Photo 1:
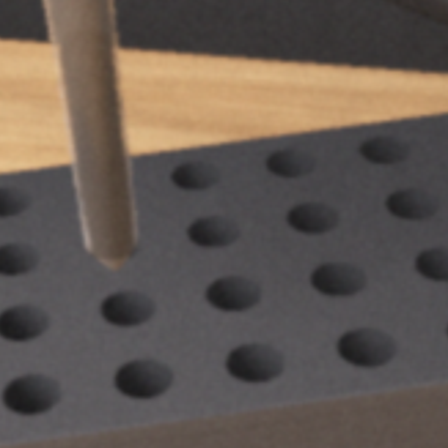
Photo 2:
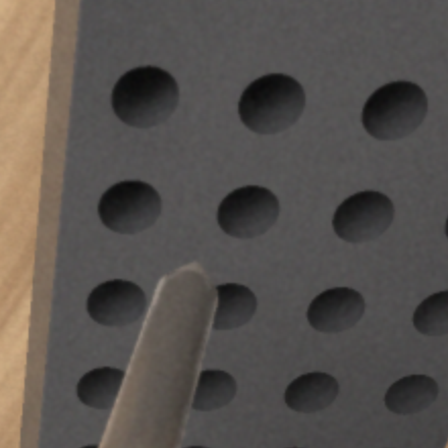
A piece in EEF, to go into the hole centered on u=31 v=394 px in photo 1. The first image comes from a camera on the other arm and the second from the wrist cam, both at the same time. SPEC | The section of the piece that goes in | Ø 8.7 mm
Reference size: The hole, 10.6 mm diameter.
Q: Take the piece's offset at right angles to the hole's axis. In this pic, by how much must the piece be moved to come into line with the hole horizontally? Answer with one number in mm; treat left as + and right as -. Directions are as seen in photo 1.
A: +17 mm
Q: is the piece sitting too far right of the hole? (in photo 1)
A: yes
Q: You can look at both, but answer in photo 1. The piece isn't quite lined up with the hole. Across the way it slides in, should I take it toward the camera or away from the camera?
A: toward
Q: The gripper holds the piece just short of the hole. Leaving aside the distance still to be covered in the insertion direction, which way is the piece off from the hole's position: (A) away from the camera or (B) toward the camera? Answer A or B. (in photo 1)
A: A
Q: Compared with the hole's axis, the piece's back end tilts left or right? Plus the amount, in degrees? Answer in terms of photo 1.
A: 2.5° left
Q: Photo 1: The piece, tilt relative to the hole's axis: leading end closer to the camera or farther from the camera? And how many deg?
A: 18.7° farther
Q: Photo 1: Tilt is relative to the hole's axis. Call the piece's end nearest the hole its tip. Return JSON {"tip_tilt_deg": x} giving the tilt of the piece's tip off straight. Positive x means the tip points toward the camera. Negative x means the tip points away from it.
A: {"tip_tilt_deg": -18.7}
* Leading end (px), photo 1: [115, 264]
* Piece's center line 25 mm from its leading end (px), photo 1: [103, 175]
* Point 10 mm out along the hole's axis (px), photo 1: [25, 351]
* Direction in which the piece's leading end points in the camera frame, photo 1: [0.10, 0.46, 0.88]
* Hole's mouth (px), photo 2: [145, 97]
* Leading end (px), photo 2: [195, 268]
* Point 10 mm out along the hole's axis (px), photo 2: [153, 128]
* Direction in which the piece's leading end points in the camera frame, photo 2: [0.24, -0.48, 0.84]
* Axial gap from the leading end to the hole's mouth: 20 mm
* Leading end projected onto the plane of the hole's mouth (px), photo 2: [175, 195]
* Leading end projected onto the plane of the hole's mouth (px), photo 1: [123, 354]
